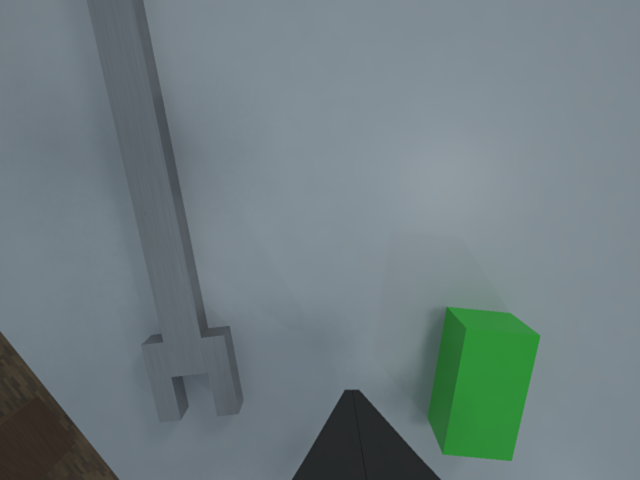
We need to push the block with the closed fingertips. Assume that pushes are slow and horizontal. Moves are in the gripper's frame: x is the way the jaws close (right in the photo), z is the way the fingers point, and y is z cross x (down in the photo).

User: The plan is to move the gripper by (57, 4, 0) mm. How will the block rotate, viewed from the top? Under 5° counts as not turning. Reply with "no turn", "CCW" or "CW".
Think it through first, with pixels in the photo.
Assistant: The push goes from (351, 397) to (508, 407).
In the photo, it goes mostly right.
The center of mass is at (478, 381). Projected to the push's height, it's at (484, 390).
The push's line passes below the center of mass.
Pushing right, below the center of mass, turns it counterclockwise.
Answer: CCW
